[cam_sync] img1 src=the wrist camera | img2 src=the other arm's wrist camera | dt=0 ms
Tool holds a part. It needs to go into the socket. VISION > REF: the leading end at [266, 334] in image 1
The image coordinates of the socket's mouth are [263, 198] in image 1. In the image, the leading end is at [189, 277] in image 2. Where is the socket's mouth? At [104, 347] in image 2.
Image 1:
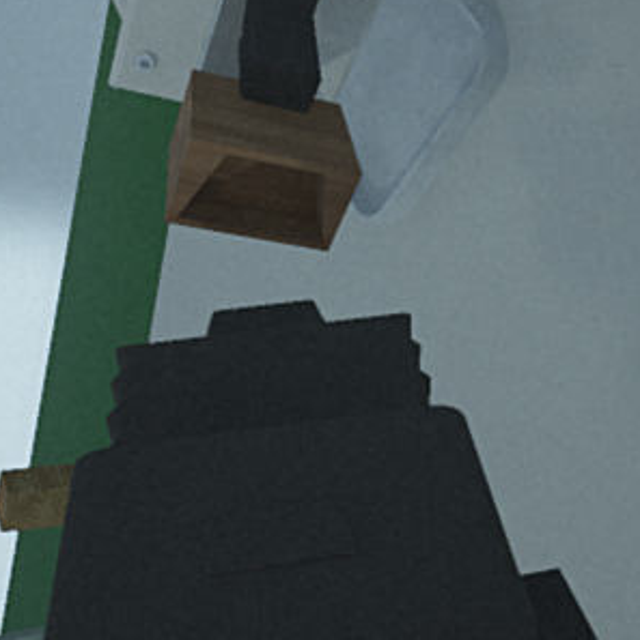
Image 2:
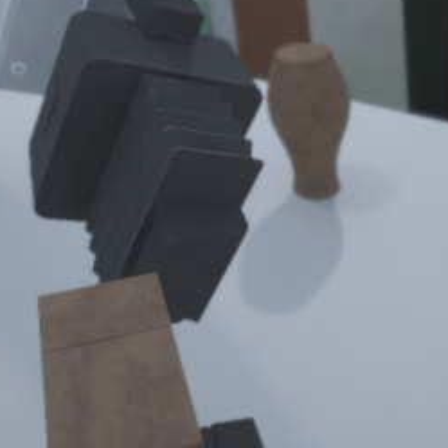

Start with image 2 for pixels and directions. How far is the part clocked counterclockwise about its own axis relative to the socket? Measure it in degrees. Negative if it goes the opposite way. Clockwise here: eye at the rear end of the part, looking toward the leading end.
21
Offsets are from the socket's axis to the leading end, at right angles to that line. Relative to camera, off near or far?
Far
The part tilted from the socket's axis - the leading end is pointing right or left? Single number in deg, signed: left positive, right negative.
-1
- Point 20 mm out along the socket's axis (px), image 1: [273, 281]
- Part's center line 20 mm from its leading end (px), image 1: [275, 438]
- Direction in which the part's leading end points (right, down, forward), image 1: [-0.12, -0.51, 0.85]
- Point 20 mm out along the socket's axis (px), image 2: [88, 248]
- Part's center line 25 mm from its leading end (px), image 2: [158, 182]
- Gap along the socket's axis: 13 mm
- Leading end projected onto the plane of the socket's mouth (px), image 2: [211, 343]
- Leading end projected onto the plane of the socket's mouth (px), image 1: [261, 278]
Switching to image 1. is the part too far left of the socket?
yes
